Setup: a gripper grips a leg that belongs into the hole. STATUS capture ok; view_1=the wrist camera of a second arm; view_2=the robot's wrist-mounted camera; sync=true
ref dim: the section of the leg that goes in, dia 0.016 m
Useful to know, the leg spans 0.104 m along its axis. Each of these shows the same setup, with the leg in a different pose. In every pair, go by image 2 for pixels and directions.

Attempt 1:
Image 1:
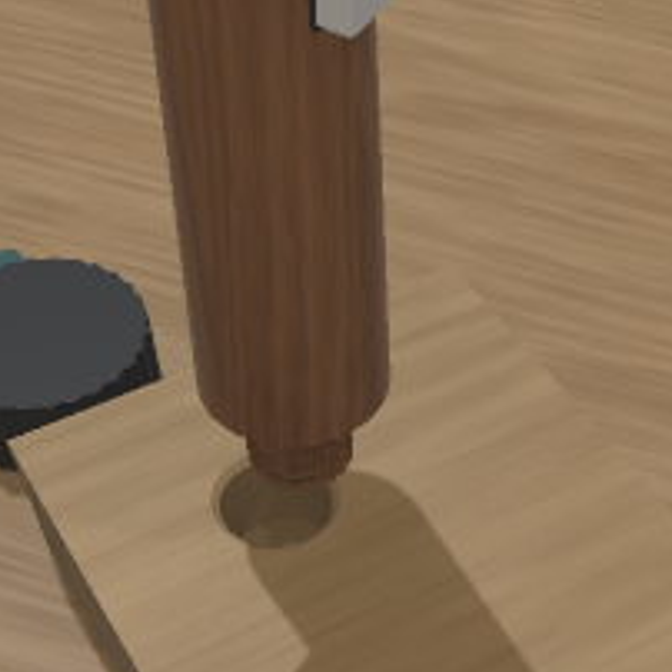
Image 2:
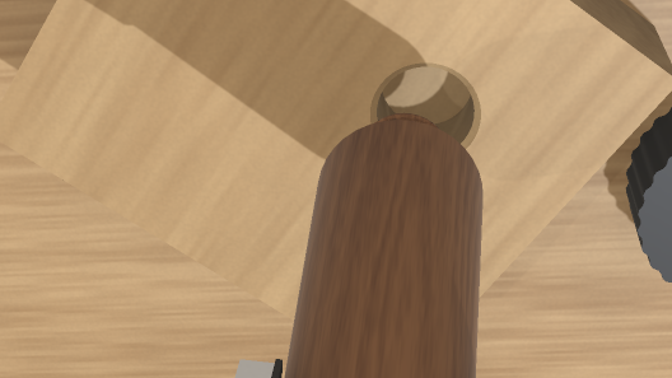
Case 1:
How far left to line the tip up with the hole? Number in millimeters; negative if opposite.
-3
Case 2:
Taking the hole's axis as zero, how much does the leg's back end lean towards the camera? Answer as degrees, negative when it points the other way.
-1
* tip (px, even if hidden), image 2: [404, 153]

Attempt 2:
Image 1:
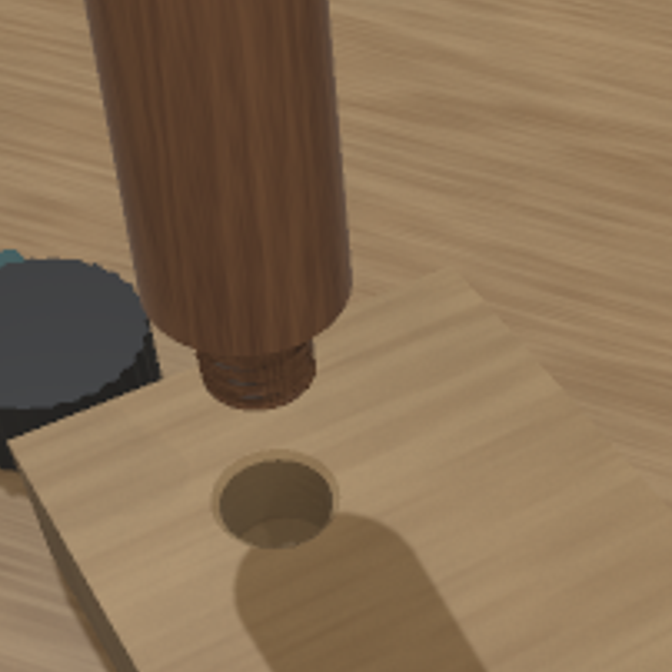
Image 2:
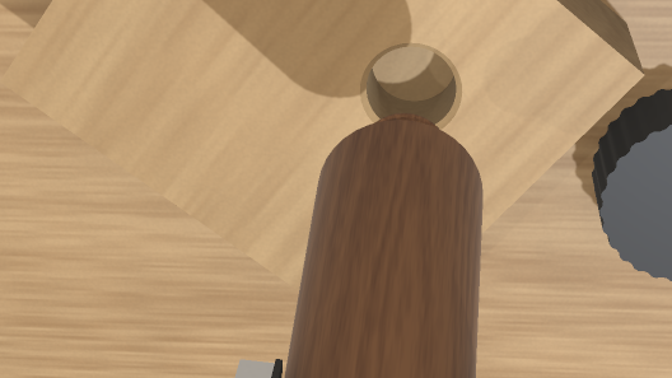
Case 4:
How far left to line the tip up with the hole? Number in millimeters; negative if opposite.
0
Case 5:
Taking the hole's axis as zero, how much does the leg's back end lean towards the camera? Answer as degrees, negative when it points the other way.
0
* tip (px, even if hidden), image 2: [404, 153]

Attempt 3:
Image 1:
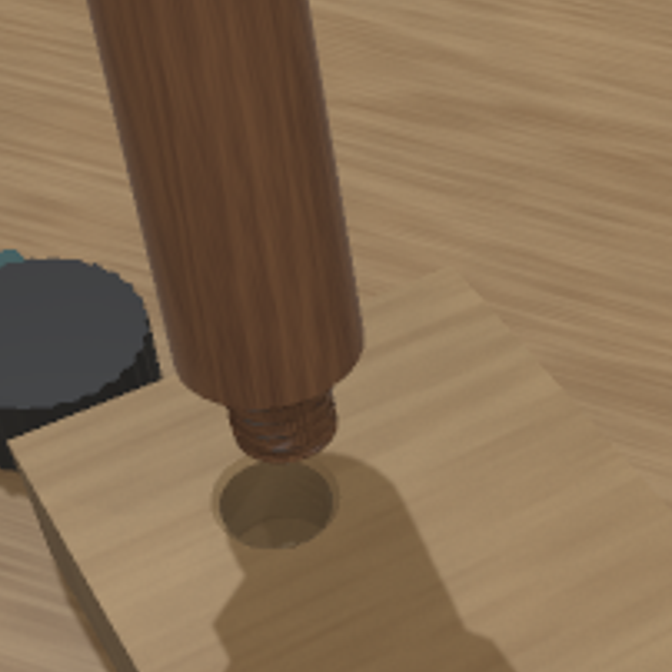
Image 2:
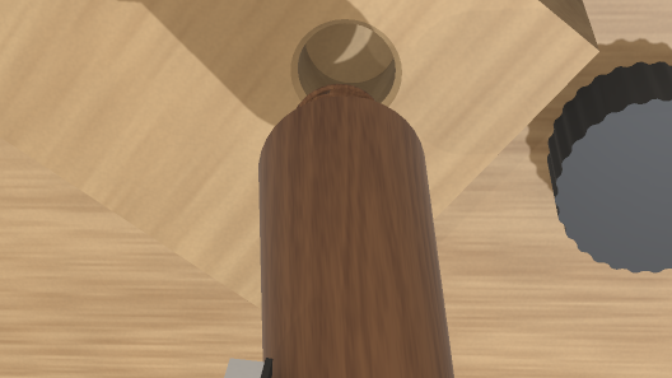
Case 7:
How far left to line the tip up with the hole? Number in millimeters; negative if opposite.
0
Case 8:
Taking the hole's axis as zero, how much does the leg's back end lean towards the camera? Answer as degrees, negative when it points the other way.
-2
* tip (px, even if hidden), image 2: [338, 123]

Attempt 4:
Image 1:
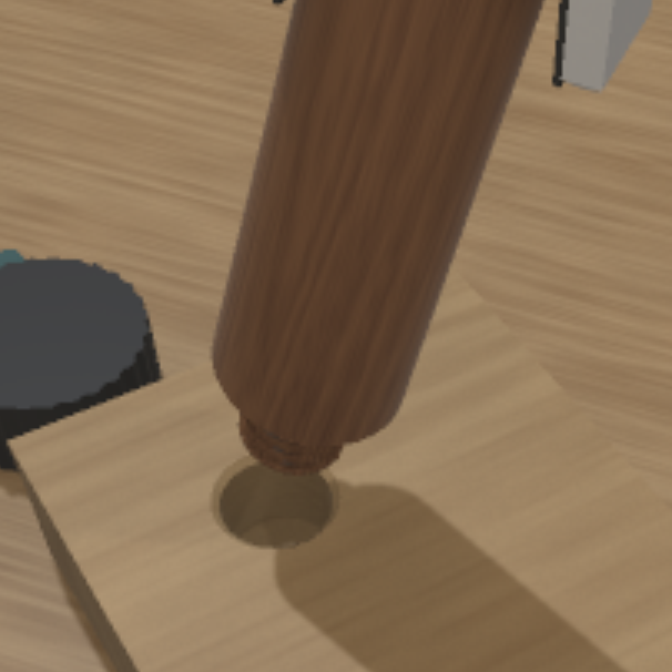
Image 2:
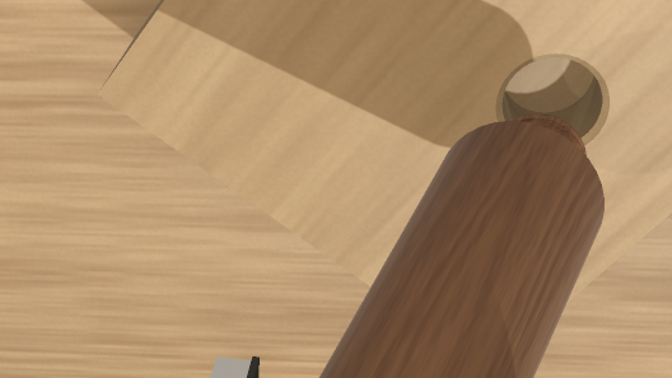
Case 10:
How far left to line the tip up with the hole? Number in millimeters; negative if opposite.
-3
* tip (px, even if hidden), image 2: [541, 154]
